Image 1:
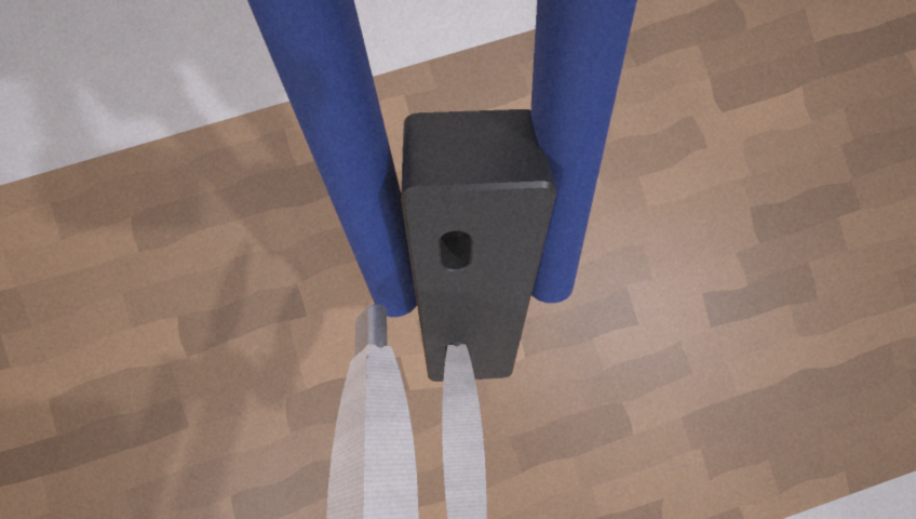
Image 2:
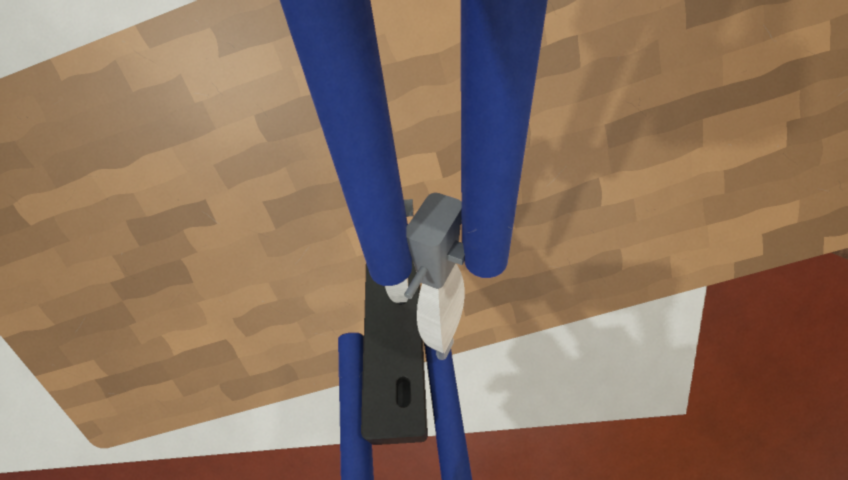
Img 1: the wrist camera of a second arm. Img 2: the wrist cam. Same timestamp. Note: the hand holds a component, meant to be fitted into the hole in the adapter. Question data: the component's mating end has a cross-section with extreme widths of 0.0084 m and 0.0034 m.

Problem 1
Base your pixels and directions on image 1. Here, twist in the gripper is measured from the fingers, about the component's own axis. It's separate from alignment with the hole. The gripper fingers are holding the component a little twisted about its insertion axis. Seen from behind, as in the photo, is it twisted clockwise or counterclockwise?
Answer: Clockwise
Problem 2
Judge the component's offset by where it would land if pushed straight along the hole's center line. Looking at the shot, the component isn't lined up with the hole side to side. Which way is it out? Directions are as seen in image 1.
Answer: Left
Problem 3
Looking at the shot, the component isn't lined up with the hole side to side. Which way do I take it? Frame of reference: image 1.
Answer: Right
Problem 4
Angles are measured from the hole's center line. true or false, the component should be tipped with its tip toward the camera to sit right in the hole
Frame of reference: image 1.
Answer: false
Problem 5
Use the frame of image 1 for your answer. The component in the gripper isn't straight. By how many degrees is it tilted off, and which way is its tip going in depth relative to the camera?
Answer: 5.1°, tip toward the camera
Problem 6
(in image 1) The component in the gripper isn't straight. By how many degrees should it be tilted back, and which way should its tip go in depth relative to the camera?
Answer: 5.1°, tip away from the camera
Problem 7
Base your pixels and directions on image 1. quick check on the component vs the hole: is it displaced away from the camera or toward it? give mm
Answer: away from the camera, 13.4 mm
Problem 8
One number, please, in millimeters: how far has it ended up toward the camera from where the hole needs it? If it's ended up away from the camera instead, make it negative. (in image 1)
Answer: -13.4 mm
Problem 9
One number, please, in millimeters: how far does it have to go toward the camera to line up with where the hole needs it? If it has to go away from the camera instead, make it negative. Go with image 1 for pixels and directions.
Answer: +13.4 mm
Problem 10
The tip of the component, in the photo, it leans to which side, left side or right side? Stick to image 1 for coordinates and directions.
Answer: left
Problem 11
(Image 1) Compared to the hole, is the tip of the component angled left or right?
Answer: Left.
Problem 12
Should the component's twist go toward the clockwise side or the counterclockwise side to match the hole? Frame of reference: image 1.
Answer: counterclockwise
